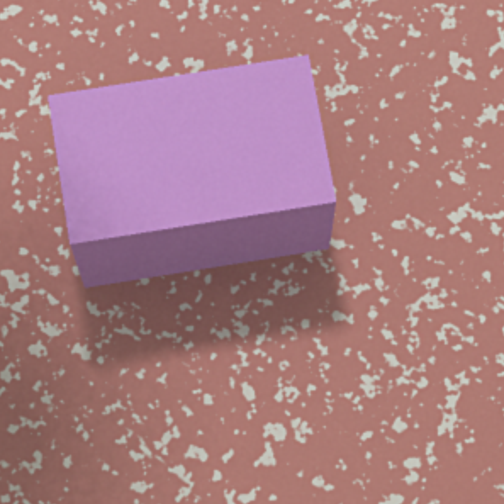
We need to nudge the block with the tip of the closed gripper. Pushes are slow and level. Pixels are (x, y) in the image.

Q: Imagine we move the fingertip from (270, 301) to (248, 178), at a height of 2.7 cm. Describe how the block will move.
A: It slides, and turns counterclockwise by about 30° (seen from above).
